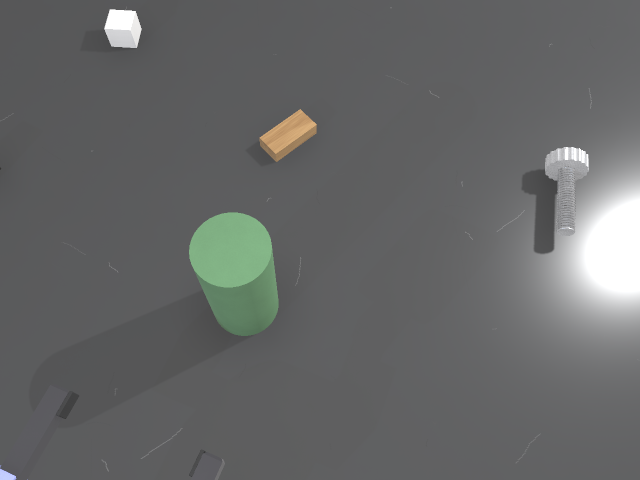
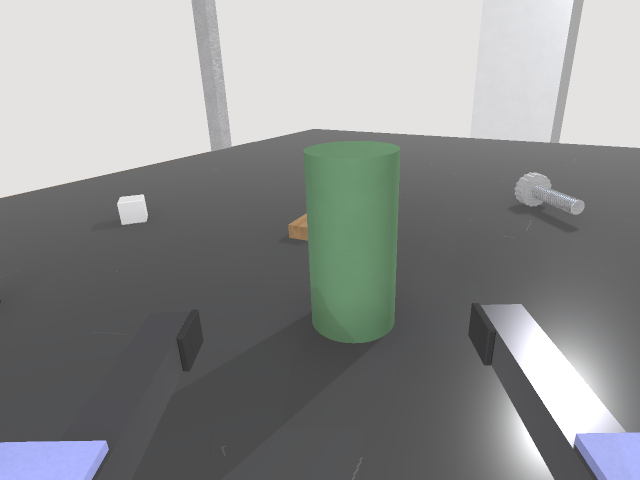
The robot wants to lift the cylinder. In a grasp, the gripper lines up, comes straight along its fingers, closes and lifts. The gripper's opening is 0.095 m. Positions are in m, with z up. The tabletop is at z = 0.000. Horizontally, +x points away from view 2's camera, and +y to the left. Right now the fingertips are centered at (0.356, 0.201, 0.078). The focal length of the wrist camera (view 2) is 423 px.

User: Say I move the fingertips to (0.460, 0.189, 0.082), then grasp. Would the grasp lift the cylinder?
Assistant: No

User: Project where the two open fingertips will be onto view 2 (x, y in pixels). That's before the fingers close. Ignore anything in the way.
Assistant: (267, 218) and (432, 213)

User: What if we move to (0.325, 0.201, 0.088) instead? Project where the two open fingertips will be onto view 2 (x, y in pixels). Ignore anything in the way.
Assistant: (166, 357) and (511, 350)

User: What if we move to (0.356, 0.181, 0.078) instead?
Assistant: (256, 323) and (526, 317)

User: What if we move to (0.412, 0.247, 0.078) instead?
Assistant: (137, 262) and (335, 257)

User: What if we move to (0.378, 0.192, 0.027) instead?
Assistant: (250, 393) and (462, 389)

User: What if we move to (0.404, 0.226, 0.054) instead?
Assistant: (182, 314) and (379, 309)

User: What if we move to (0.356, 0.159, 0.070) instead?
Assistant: (319, 340) and (584, 334)

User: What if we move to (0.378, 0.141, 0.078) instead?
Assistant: (363, 290) and (603, 284)
